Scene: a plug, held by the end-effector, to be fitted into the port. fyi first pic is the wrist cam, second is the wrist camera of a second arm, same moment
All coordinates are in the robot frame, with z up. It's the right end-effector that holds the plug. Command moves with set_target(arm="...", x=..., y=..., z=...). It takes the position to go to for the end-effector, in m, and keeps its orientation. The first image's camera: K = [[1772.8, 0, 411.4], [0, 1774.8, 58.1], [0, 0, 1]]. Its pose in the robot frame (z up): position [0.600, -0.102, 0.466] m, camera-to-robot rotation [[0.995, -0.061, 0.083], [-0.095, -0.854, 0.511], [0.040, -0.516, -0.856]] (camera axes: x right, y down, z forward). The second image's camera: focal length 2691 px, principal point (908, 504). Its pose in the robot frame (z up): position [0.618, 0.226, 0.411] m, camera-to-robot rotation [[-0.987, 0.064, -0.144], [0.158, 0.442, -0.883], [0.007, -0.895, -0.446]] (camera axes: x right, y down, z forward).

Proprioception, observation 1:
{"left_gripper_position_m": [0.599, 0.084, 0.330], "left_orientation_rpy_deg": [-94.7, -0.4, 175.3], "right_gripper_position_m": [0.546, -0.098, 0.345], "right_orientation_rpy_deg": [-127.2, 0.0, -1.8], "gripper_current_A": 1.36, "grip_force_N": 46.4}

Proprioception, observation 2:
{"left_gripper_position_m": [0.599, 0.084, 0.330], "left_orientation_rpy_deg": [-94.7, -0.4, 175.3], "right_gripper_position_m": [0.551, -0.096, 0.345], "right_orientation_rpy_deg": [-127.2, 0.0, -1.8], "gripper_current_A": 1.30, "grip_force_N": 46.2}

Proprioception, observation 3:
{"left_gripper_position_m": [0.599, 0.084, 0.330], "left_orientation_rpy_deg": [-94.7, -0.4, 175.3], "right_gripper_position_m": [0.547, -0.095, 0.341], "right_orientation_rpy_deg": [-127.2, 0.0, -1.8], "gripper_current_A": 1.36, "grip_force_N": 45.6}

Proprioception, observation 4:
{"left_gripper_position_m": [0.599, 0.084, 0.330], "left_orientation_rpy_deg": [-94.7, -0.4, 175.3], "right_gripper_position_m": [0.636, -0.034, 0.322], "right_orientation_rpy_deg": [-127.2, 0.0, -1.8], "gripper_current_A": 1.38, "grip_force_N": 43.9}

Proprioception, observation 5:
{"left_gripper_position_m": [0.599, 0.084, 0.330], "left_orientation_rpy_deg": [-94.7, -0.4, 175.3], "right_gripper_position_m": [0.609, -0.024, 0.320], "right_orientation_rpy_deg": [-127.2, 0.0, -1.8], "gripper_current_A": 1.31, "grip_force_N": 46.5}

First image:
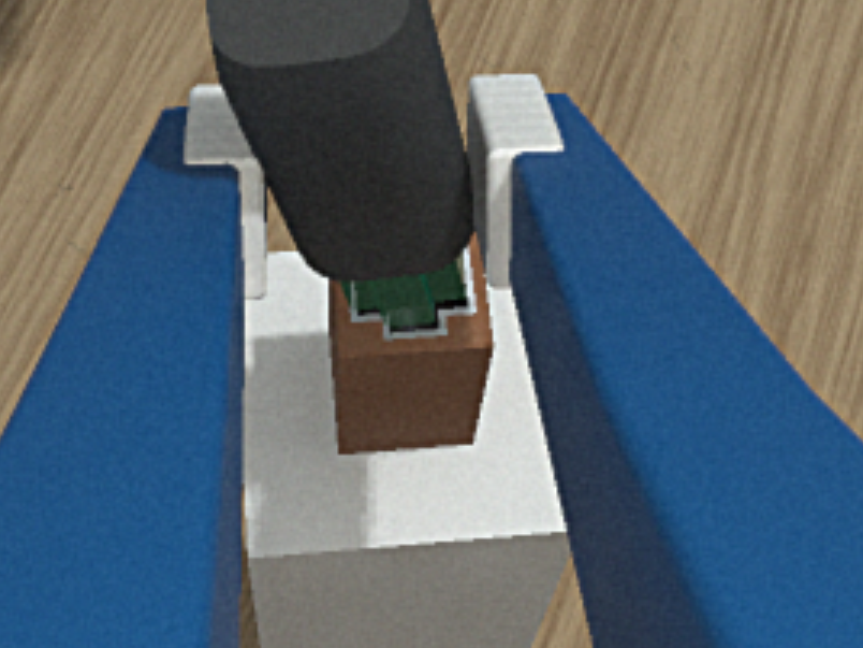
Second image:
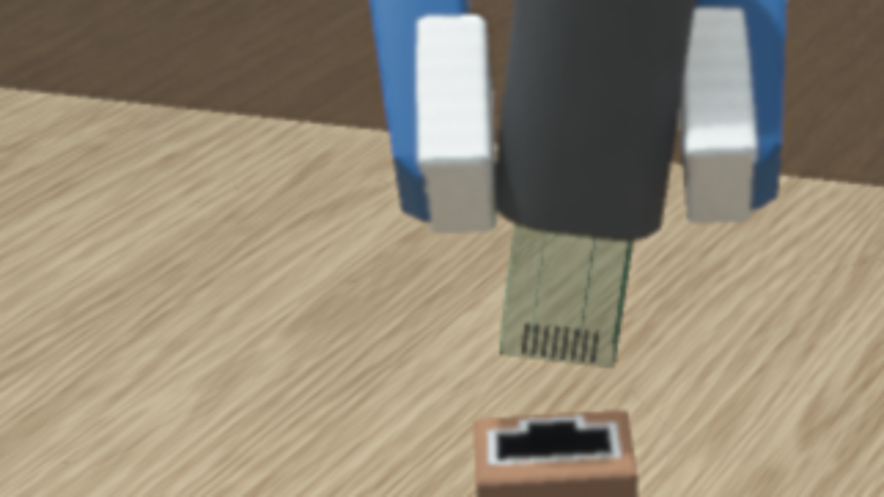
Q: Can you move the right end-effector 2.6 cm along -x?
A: set_target(arm="right", x=0.583, y=-0.024, z=0.320)
